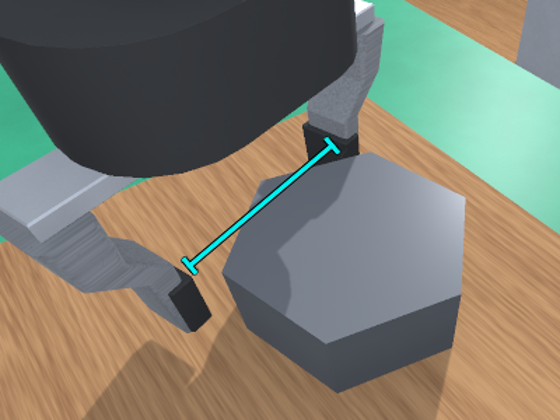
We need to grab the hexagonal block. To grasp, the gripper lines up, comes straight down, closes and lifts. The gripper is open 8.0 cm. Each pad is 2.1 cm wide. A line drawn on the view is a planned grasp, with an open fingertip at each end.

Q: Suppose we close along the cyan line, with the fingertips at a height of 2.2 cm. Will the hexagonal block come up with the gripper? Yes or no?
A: No
